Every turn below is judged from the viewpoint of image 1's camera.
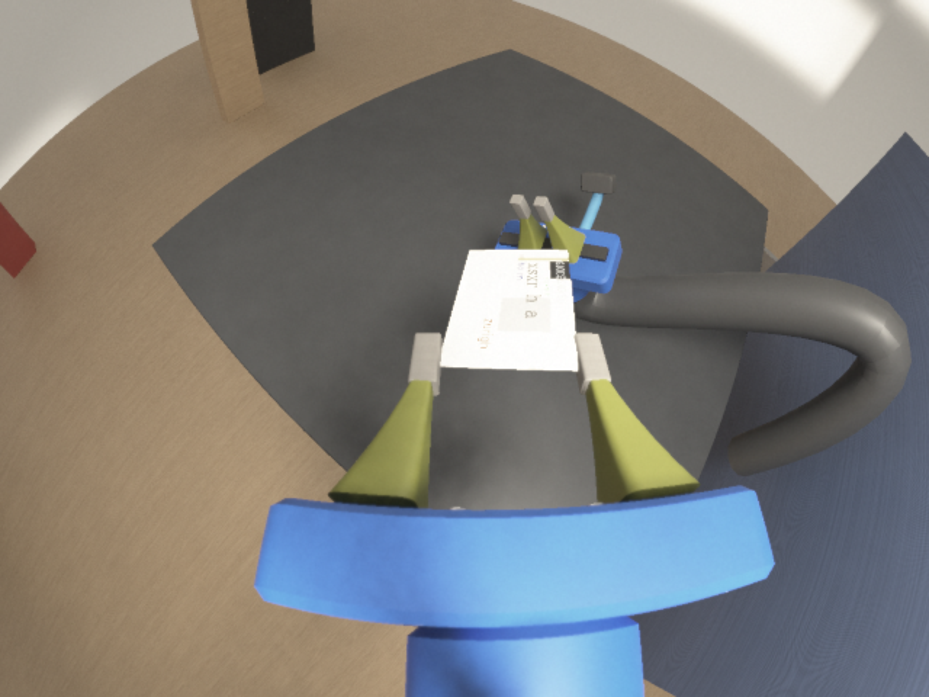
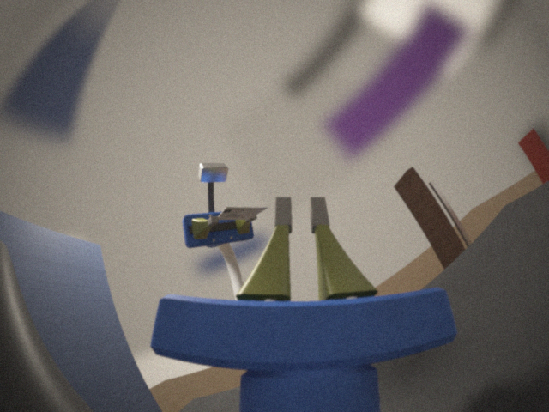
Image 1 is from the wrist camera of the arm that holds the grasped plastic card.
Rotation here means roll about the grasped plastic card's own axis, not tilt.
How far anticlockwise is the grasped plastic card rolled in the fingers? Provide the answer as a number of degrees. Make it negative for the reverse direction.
6
